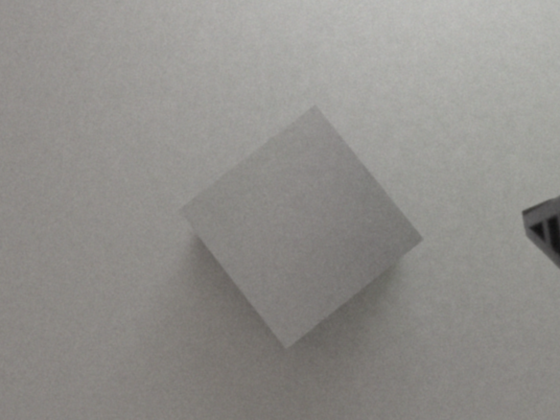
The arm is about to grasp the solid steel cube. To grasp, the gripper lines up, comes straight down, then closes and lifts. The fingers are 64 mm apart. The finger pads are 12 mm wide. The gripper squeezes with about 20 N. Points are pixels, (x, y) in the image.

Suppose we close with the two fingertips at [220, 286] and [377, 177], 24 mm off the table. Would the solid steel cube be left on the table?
No
